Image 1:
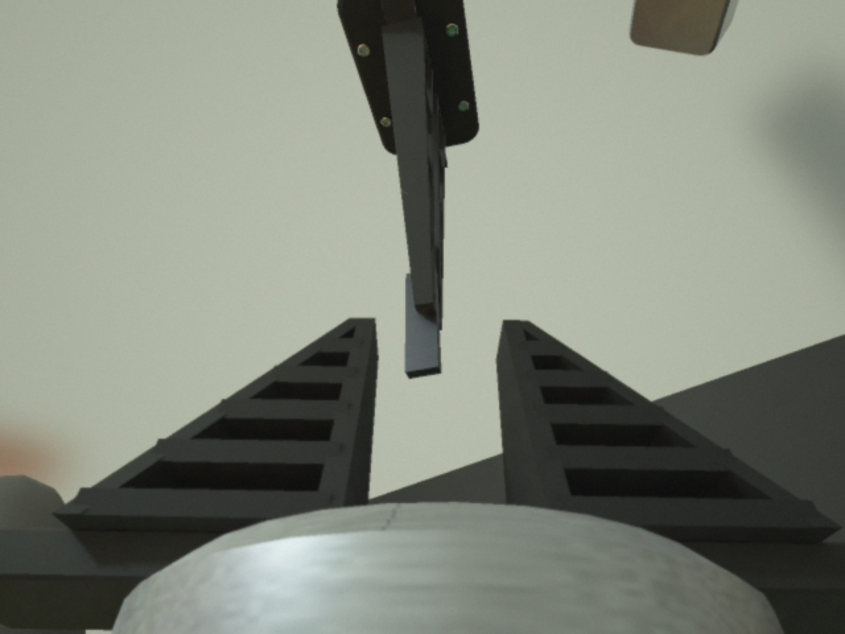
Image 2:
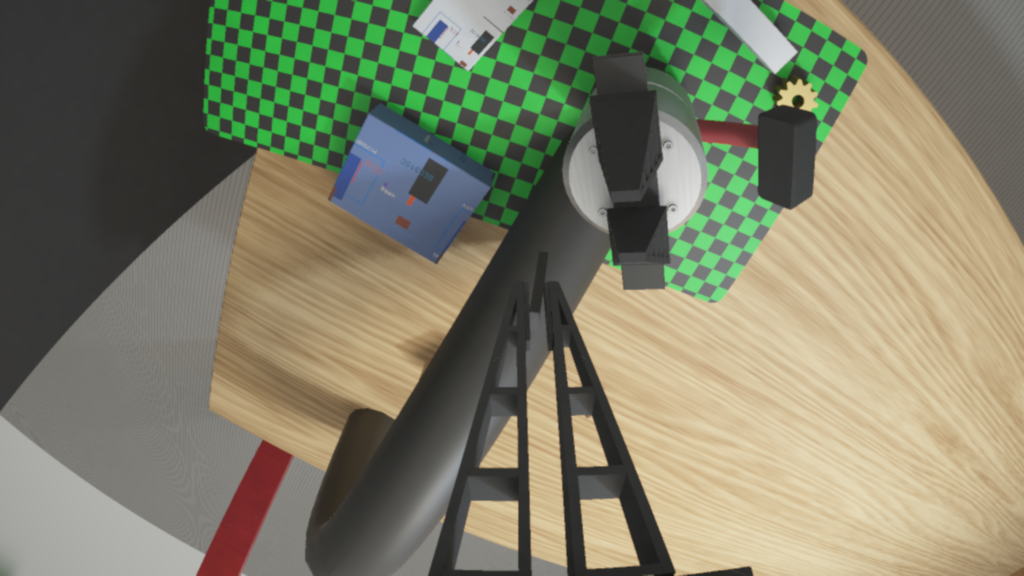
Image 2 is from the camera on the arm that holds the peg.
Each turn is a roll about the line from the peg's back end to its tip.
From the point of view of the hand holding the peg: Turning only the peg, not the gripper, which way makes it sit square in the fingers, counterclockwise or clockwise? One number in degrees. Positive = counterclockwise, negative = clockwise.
+5
